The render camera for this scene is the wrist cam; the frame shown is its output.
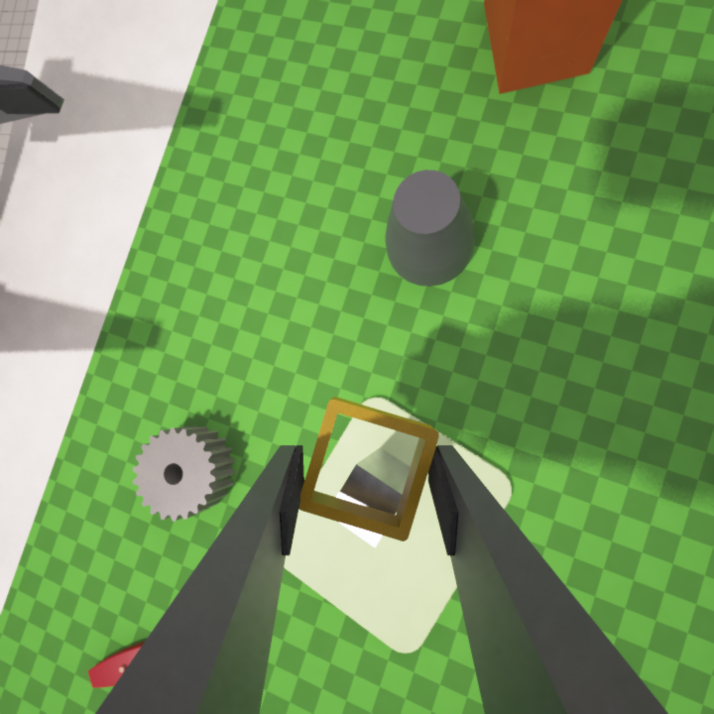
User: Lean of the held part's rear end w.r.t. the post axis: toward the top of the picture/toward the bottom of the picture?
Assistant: Down
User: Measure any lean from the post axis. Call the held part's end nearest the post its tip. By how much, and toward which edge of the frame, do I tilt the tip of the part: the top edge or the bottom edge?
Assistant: 5° toward the bottom edge
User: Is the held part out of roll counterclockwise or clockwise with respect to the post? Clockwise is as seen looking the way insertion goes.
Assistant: Counterclockwise
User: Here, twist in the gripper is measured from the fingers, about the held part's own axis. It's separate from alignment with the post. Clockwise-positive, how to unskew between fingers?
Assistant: -17°
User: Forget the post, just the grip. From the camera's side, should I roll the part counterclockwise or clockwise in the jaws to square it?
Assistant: counterclockwise
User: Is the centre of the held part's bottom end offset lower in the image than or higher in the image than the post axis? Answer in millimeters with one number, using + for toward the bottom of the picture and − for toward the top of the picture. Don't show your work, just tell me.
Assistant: -13.1
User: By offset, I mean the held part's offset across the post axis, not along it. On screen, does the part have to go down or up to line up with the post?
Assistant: Down
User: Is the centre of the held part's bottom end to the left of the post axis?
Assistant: No
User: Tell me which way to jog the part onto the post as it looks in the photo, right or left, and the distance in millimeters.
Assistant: Left, 1.5 millimeters
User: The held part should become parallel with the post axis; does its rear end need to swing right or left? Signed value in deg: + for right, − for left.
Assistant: -11
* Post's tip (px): [365, 505]
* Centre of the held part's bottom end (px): [367, 462]
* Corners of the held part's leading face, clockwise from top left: [331, 395], [434, 426], [403, 528], [300, 497]
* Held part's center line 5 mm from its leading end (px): [367, 466]
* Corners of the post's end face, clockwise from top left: [356, 464], [405, 497], [374, 547], [326, 513]
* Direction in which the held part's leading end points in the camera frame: [0.00, 0.01, 1.00]
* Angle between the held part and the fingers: 18°
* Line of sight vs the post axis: 15°
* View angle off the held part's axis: 13°
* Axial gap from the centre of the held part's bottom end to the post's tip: 5.0 mm
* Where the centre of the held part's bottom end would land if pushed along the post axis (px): [370, 459]
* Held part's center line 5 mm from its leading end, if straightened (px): [364, 464]
